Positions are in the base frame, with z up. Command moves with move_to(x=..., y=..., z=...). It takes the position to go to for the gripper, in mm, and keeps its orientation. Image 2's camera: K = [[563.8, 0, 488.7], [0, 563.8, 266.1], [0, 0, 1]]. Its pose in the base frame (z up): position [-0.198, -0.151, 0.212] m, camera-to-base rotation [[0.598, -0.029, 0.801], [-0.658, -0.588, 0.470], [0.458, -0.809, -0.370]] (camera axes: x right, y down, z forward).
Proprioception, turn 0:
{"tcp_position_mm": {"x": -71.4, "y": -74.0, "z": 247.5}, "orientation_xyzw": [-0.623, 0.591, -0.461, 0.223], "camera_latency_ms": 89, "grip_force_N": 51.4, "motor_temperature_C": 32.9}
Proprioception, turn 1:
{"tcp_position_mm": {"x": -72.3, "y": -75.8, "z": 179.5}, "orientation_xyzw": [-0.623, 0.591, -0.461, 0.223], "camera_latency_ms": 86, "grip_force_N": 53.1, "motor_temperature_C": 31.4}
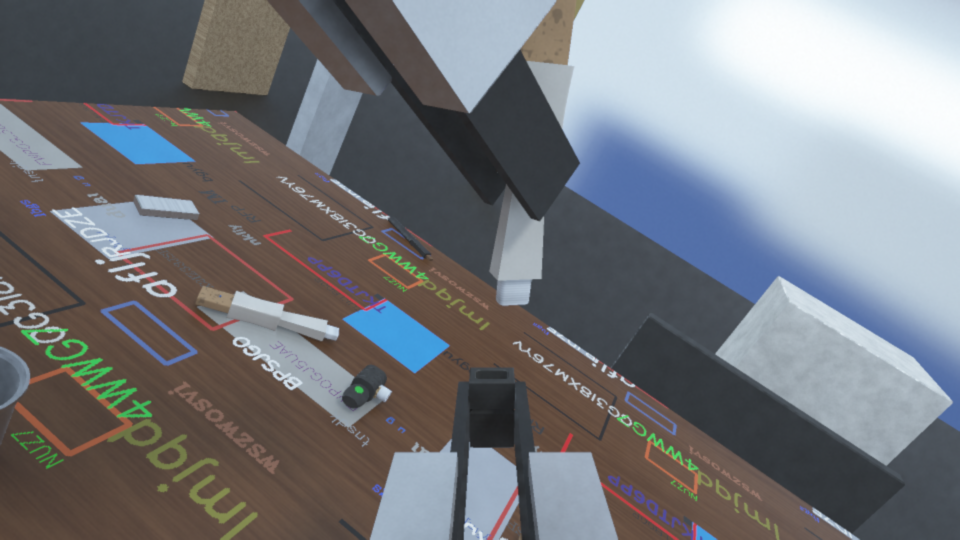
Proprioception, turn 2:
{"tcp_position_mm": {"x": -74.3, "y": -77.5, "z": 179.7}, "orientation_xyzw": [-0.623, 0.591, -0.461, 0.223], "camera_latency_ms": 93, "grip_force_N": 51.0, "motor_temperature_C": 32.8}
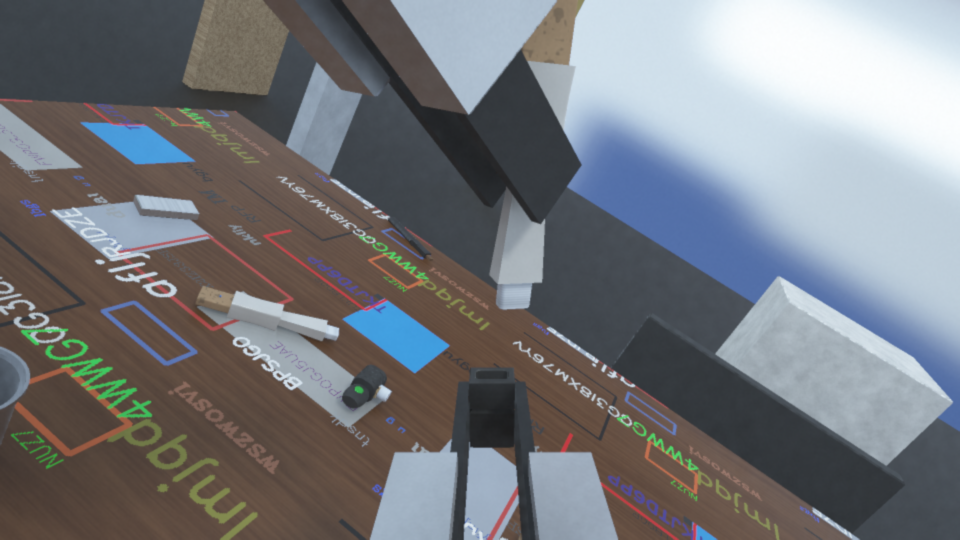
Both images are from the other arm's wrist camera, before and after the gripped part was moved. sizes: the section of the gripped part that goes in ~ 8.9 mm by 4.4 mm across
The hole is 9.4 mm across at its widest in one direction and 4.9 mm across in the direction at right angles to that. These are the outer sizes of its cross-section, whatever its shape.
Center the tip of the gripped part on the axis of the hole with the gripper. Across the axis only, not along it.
move_to(x=-75.7, y=-72.2, z=177.0)
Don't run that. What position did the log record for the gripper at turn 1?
{"x": -72.3, "y": -75.8, "z": 179.5}
